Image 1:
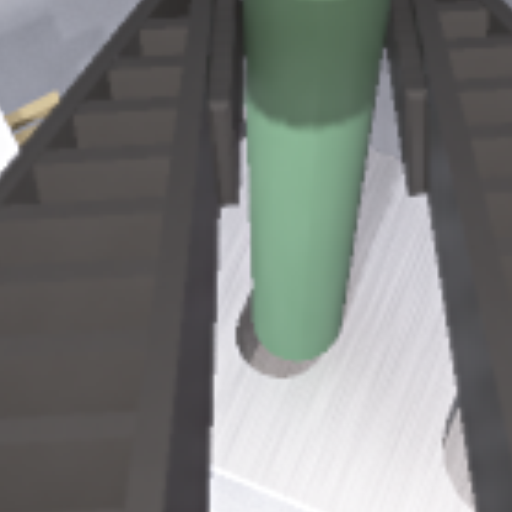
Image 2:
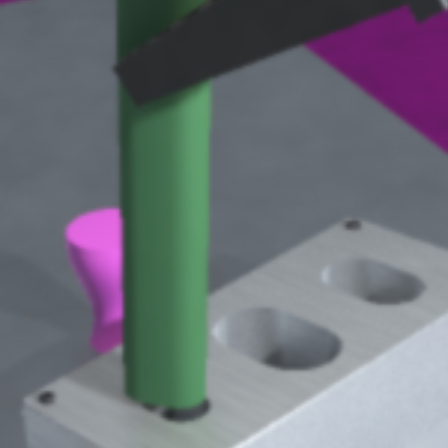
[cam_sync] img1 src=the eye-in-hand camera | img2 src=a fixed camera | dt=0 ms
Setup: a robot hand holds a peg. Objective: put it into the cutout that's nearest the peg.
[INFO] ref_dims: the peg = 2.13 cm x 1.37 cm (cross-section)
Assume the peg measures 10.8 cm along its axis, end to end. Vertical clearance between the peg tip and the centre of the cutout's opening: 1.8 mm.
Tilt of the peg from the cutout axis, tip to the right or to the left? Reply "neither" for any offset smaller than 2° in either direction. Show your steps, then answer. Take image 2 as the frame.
Tip at (164, 391)
50 mm back along its center line: (164, 211)
If it were straight, that would be at (154, 215)
The difference has a component of 10.1 px to the right
At about 4.24 px/mm, that's 10.1 / 4.24 = 2.4 mm
Its tail end leans asin(2.4 / 50) = 3° that way, so its tip points to the left
Answer: Left
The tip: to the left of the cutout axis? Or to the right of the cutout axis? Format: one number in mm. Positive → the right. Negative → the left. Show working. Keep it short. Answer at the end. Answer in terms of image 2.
Tip at (164, 391), cutout at (171, 400)
Gap along the axis ≈ 1.8 mm
Pushed straight in, it lands at (165, 397)
Its miss has a component of 6.3 px to the left
Scale that way ≈ 3.94 px/mm
Offset = 6.3 / 3.94 = 1.6 mm
Answer: -1.6
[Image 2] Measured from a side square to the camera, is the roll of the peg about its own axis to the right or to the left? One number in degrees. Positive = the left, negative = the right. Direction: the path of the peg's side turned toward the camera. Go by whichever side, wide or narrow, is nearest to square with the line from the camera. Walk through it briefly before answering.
Across its tip, its midline runs from (126, 384) to (204, 398)
Square to the camera, that would run from (123, 392) to (206, 391)
So it's rolled about 20° to the left
Answer: 20
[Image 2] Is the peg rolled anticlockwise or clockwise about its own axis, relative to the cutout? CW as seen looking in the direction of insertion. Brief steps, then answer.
Across its tip, its midline runs from (126, 384) to (204, 398)
Matched to the cutout, that would run from (136, 377) to (194, 406)
So it's rolled about 25° anticlockwise
Answer: Anticlockwise
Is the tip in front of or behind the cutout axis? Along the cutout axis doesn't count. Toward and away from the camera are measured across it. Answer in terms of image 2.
Behind
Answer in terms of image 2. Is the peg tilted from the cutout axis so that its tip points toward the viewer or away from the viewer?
Toward
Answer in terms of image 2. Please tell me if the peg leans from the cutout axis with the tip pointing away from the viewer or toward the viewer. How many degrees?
Toward, 2°
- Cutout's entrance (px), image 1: (291, 310)
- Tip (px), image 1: (296, 292)
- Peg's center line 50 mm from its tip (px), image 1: (303, 161)
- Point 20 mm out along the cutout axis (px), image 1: (285, 262)
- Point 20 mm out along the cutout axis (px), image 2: (167, 333)
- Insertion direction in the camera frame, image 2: [0.11, 0.82, 0.56]
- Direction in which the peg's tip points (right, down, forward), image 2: [0.06, 0.85, 0.53]
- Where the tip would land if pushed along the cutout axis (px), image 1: (297, 296)
